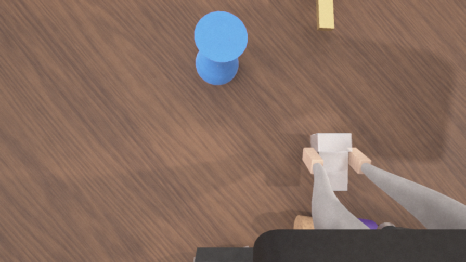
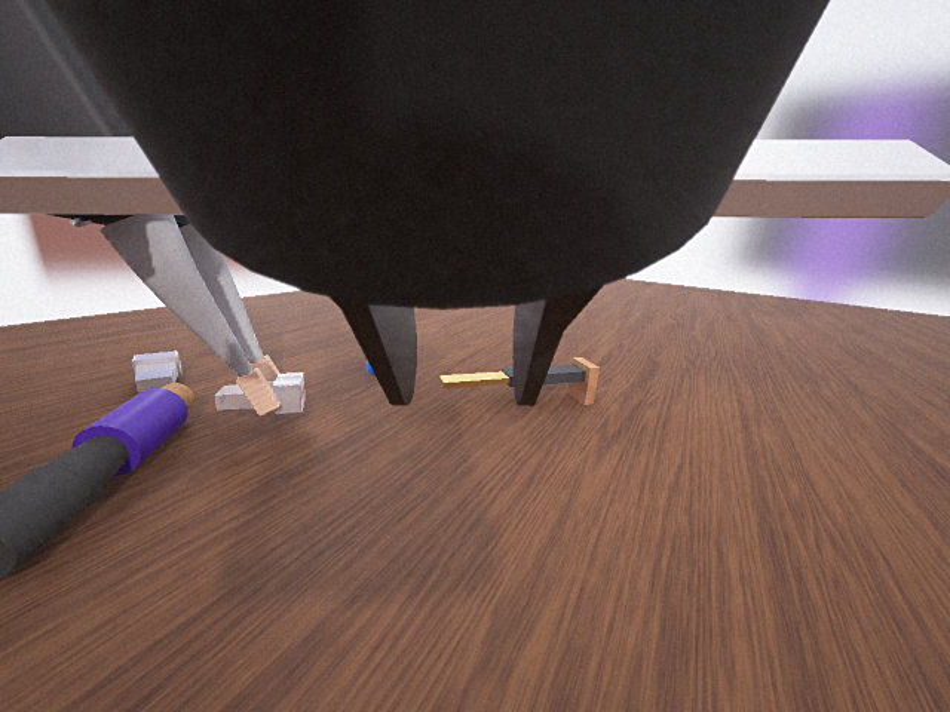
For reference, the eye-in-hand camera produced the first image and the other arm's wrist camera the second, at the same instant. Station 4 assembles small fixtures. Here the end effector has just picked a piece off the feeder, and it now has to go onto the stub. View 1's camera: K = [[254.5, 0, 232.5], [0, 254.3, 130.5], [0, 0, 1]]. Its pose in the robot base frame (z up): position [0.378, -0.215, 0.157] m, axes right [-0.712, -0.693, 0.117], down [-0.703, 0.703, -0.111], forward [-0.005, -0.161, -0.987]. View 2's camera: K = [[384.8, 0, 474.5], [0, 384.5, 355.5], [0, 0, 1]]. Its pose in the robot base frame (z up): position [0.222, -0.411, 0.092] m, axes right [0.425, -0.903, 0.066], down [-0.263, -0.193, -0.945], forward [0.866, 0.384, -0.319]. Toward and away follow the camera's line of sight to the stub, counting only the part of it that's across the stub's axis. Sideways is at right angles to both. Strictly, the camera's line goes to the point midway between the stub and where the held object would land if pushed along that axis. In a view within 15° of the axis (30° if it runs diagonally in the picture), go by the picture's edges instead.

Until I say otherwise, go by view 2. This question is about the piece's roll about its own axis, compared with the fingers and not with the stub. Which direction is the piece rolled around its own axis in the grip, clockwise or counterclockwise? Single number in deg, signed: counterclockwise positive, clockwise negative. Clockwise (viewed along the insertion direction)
0
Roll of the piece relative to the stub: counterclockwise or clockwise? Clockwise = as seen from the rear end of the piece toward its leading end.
Counterclockwise
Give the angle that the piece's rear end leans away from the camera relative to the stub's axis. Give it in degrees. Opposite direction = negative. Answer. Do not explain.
0
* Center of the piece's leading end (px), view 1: (330, 134)
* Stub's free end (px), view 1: (325, 29)
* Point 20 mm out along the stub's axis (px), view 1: (326, 60)
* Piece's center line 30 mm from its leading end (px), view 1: (332, 186)
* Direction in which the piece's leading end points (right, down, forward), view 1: [0.00, -0.99, 0.11]
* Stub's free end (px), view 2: (441, 382)
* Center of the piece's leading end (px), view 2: (302, 391)
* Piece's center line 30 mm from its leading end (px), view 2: (226, 397)
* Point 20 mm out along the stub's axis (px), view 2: (401, 384)
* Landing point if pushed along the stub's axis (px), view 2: (441, 382)
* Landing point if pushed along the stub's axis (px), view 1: (325, 29)
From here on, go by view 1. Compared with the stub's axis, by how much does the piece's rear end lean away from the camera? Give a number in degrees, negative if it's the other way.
0
